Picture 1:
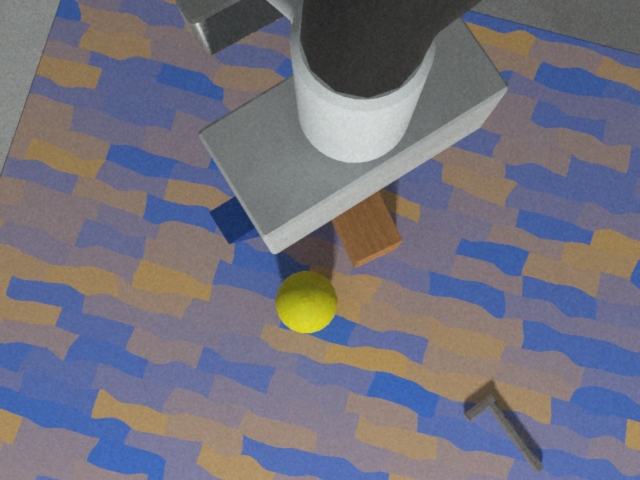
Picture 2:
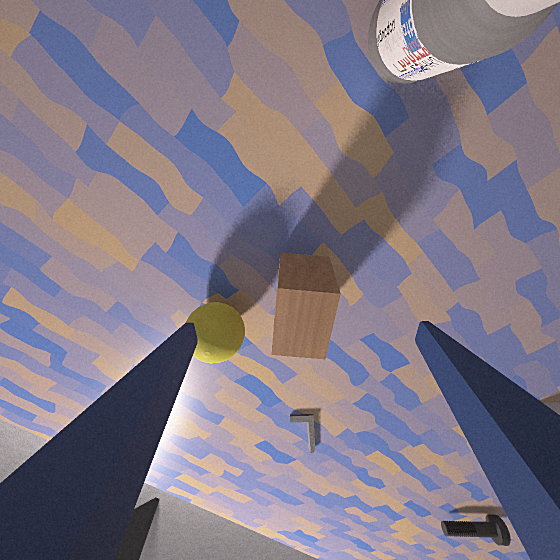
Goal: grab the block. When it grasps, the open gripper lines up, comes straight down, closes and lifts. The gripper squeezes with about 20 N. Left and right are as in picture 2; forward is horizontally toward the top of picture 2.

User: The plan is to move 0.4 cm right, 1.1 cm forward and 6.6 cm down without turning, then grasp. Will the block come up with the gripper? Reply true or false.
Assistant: false
